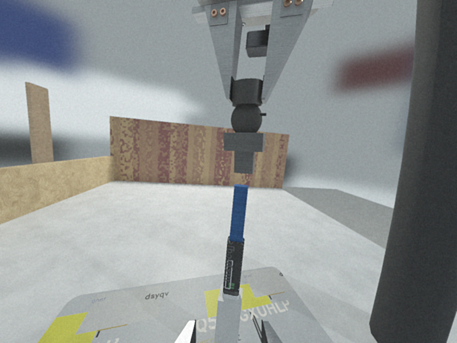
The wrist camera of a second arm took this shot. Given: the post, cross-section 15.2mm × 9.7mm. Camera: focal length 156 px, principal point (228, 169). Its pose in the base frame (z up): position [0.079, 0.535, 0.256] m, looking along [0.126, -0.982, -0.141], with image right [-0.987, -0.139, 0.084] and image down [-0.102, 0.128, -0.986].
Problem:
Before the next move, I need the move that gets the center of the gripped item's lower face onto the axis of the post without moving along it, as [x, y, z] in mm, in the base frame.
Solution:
[1.6, -2.0, 0.0]

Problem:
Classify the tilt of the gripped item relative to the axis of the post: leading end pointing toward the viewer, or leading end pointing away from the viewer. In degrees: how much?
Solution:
3.9° away

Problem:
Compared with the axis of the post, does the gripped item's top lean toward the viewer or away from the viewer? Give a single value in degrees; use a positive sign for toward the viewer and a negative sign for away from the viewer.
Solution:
3.9

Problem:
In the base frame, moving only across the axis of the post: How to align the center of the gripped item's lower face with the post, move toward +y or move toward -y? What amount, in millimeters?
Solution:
Unclear from this view: probably between 14 mm -y and 5 mm +y. A closer look or another angle would help.

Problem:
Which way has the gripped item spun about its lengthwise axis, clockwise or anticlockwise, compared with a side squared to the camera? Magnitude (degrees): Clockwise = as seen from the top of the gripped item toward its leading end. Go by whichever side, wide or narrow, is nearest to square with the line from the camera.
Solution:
10.8° clockwise

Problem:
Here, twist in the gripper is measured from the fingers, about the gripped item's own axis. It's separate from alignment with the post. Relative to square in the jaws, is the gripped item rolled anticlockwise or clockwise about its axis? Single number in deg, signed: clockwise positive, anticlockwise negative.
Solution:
-0.2

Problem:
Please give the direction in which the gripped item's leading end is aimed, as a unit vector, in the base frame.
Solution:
[-0.06, -0.07, -1.00]

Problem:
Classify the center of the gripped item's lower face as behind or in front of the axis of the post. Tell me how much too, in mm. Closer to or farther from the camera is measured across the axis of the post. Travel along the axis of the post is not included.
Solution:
Hard to tell from this view: probably between 17 mm in front and 2 mm behind. A closer look or another angle would help.
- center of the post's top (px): (241, 185)
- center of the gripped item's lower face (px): (244, 172)
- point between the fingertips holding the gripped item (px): (246, 101)
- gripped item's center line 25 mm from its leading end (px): (245, 148)
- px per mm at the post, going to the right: 0.9
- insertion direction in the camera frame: [-0.08, 0.99, 0.14]
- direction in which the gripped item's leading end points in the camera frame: [-0.01, 0.98, 0.20]
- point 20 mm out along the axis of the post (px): (243, 167)
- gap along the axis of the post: 15 mm
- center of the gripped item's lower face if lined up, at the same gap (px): (242, 171)
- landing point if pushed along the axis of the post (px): (242, 186)
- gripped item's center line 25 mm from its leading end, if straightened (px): (246, 148)
